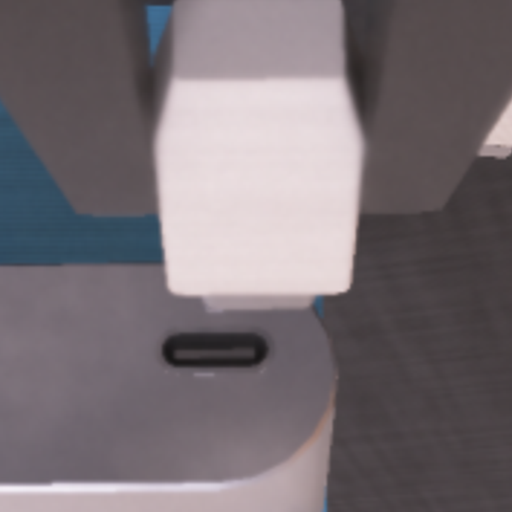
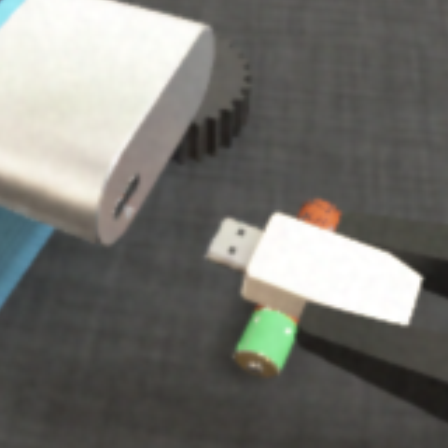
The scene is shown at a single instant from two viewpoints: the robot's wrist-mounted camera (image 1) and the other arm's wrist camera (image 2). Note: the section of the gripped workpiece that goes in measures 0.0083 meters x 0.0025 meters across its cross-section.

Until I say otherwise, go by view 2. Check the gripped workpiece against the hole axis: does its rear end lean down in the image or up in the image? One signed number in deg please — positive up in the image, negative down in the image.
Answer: -2
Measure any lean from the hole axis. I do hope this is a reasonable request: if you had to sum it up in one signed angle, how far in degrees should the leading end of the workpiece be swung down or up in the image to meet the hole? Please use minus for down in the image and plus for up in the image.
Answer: -2°
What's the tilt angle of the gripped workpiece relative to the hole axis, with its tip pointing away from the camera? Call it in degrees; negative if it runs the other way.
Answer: -2
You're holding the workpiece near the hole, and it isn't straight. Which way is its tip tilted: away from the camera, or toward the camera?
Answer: toward
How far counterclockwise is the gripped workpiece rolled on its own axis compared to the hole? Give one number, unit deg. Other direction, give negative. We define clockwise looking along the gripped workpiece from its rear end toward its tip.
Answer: 0
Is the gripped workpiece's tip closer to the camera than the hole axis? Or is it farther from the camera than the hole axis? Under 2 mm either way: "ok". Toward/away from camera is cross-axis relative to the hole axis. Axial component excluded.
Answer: closer
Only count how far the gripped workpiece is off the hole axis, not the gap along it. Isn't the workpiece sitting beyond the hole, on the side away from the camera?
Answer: No
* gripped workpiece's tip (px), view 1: [259, 295]
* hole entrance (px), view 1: [215, 350]
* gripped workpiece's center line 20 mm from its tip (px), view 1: [258, 150]
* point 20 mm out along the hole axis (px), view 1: [207, 246]
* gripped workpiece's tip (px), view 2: [215, 238]
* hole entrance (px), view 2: [126, 196]
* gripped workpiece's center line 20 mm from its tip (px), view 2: [336, 284]
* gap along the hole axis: 17 mm
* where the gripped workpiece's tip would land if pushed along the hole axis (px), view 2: [115, 202]
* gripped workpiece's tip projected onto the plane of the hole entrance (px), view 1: [260, 380]
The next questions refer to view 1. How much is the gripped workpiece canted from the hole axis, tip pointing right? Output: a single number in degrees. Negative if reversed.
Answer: 0
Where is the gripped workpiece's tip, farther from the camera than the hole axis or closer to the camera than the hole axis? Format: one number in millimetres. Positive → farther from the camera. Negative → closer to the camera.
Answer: -3
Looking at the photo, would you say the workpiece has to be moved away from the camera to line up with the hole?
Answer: Yes
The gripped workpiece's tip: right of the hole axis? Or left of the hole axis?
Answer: right
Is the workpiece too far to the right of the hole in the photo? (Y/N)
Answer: Y
